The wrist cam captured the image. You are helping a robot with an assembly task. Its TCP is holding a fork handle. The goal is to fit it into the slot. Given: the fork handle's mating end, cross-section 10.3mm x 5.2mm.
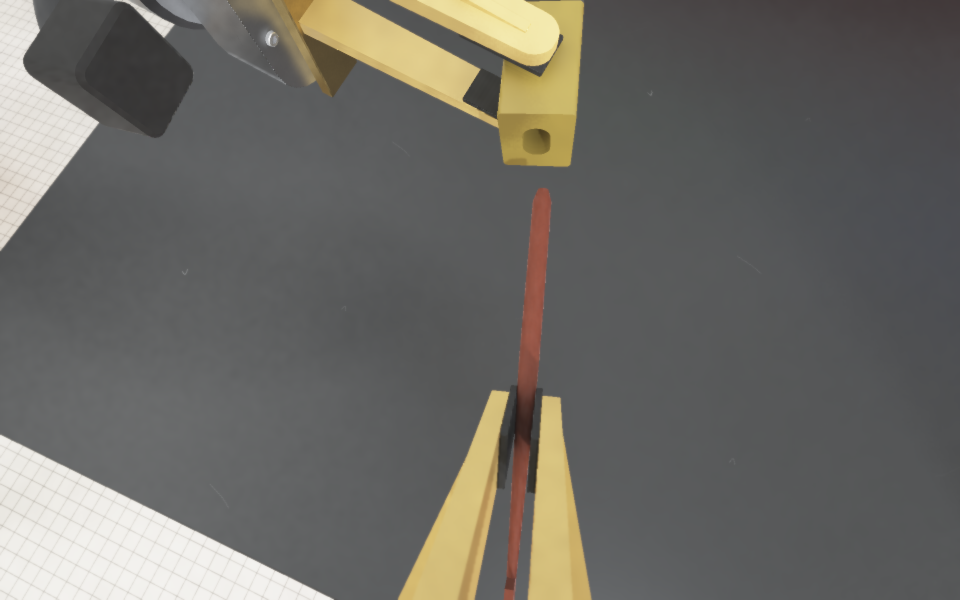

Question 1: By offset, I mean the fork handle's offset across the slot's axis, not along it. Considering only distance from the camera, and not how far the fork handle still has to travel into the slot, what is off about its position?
It is too far from the camera
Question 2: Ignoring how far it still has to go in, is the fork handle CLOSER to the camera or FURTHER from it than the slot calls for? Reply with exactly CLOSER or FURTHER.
FURTHER
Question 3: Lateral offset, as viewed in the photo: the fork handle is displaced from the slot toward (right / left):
Right
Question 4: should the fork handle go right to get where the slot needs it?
no
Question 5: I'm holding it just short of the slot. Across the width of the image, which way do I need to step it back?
To the left.
